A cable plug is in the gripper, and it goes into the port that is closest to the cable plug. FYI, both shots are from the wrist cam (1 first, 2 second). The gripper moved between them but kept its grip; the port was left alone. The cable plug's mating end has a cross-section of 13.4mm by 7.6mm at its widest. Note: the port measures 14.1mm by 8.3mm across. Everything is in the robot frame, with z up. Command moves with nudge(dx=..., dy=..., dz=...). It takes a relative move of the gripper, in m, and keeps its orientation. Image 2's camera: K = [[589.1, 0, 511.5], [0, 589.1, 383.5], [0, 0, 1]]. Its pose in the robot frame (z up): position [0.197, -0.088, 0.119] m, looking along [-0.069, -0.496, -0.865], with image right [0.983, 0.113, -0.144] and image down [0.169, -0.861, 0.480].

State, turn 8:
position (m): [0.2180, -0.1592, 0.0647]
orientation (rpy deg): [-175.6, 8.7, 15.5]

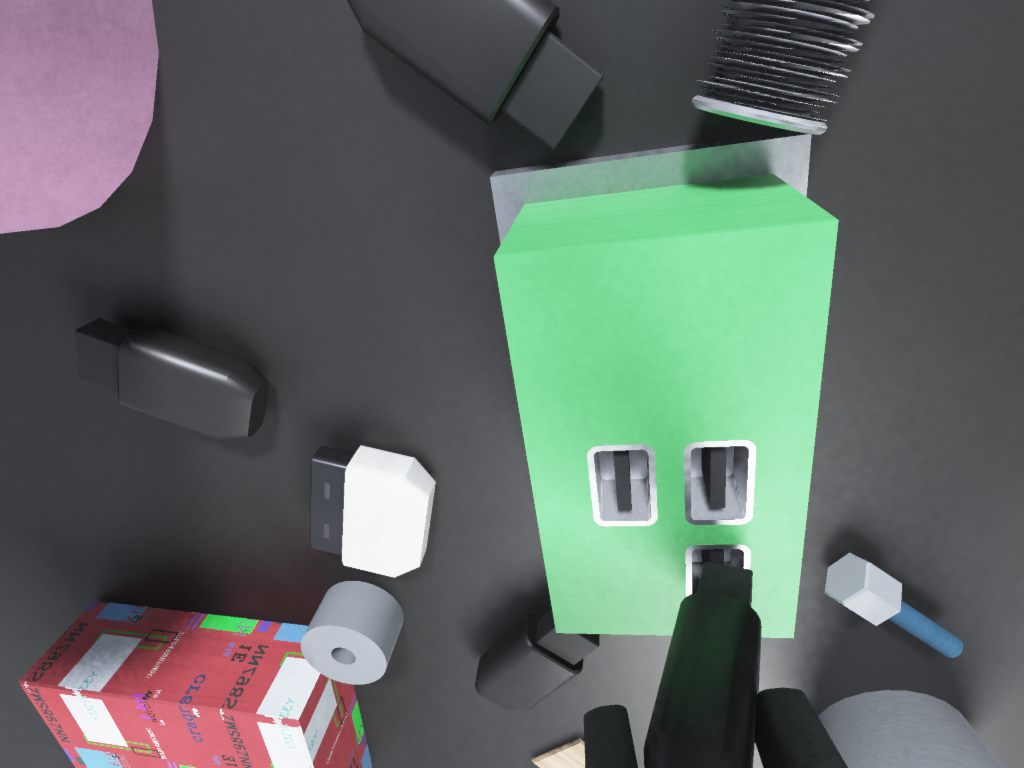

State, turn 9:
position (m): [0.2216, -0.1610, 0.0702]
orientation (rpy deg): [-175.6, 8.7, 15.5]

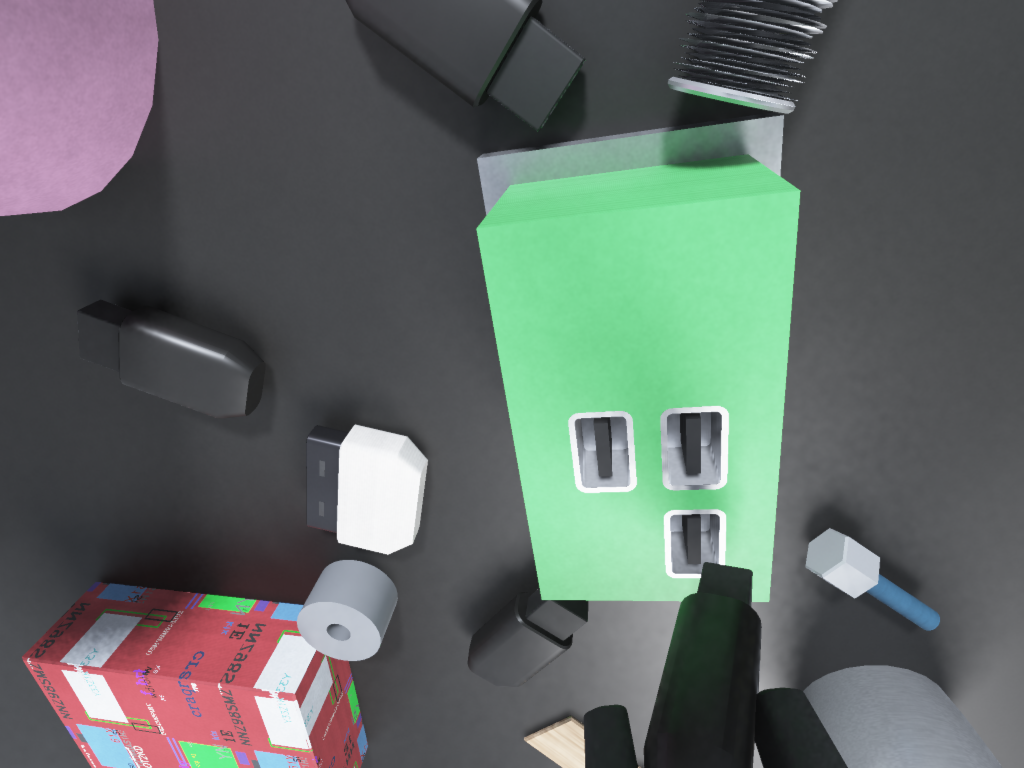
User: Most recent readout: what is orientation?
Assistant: [-175.6, 8.7, 15.5]

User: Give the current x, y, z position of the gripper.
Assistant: [0.2216, -0.1610, 0.0702]
